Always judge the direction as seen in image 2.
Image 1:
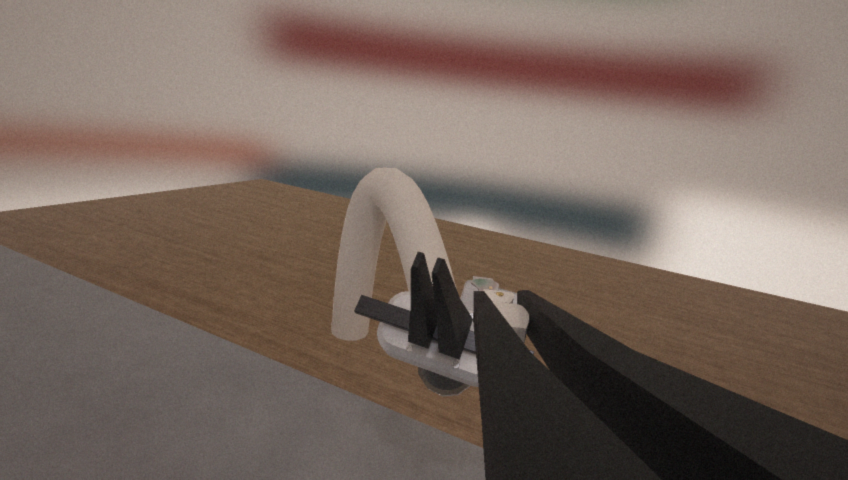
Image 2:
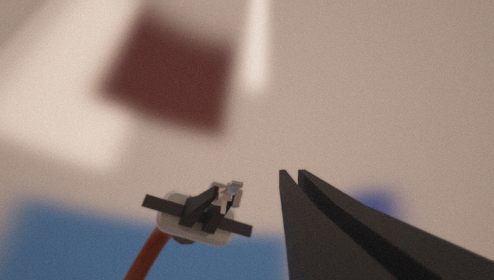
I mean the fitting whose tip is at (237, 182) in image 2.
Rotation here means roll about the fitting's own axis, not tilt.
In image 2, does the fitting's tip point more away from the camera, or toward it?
toward

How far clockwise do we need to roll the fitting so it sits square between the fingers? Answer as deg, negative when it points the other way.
8
